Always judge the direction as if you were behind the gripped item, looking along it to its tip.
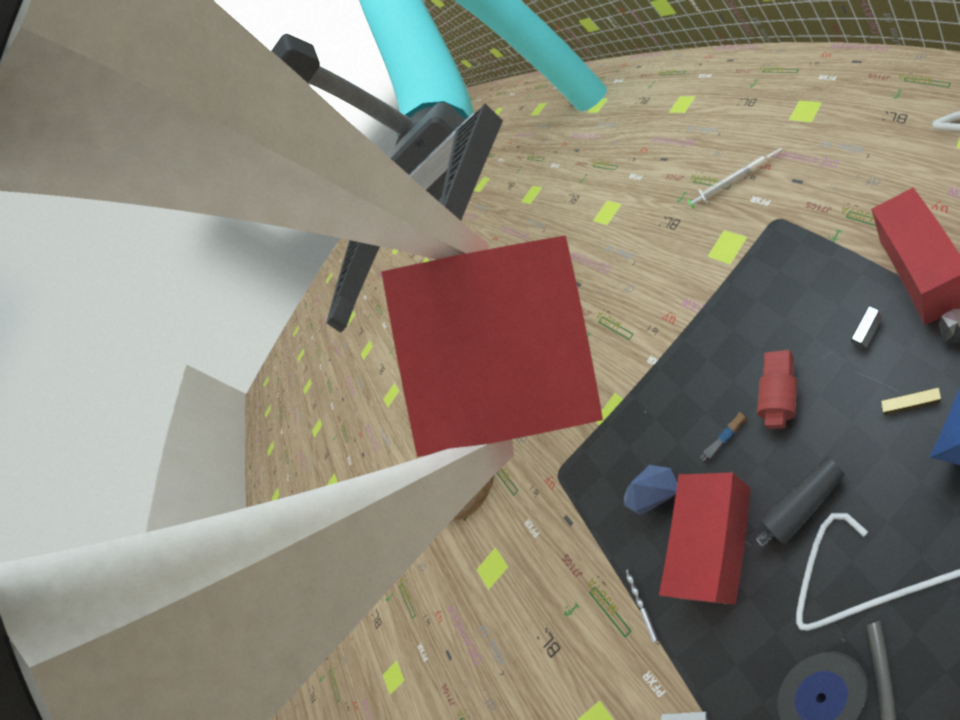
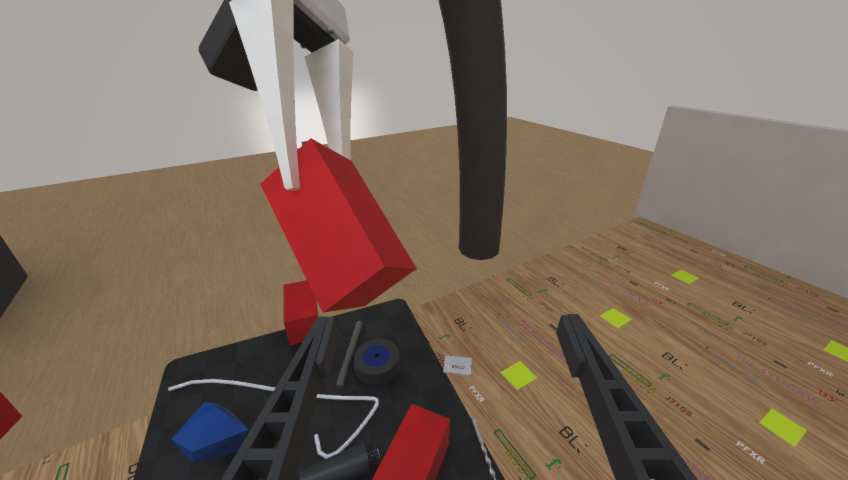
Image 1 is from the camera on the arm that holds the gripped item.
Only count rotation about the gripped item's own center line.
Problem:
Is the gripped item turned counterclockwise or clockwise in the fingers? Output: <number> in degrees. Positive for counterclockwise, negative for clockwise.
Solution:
+4
